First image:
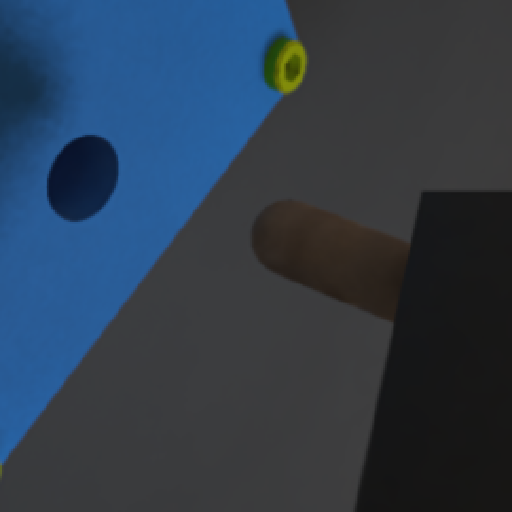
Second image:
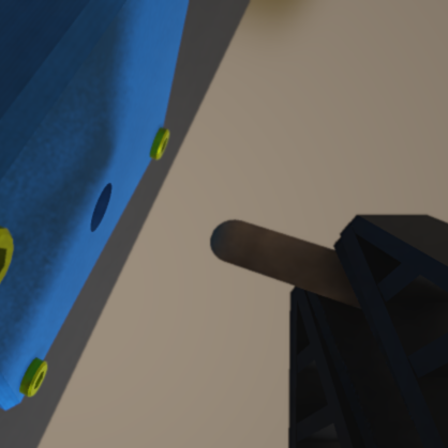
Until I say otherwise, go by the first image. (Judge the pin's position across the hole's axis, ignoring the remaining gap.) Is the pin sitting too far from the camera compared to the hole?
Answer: Yes

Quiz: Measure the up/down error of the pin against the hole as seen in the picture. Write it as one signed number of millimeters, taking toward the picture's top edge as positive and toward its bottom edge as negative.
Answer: +2.1 mm
